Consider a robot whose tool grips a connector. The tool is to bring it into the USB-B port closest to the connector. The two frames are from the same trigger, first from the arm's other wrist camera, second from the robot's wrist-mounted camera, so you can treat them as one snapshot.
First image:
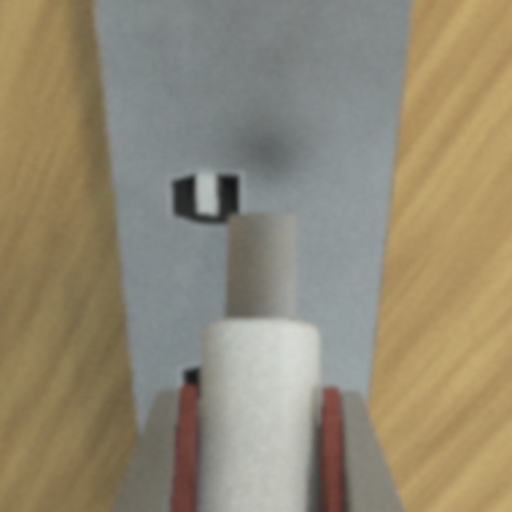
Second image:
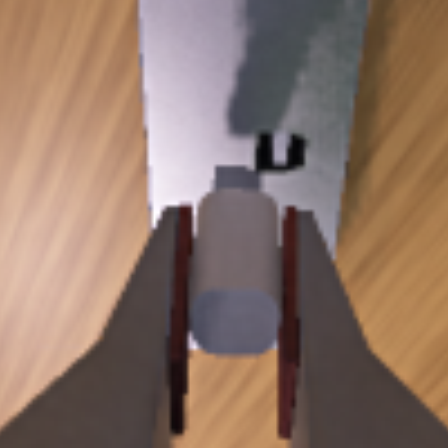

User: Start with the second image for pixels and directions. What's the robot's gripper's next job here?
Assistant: Tilt the connector's tail end 22 degrees further from the camera, pivoting on its tip. Move the connector 6.8 mm to the right and 2.1 mm nearer to the camera. Then guide it straight in.
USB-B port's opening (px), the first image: [206, 199]
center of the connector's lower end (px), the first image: [262, 224]
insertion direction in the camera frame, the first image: [0.04, -0.63, 0.78]
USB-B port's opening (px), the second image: [280, 152]
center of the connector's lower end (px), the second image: [238, 189]
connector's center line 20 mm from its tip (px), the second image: [236, 245]
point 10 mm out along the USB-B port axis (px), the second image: [283, 197]
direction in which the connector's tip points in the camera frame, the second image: [0.02, -0.49, 0.87]
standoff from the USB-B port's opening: 5.8 mm
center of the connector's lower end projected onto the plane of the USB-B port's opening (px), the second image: [237, 163]
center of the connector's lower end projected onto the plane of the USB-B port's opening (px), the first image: [264, 185]
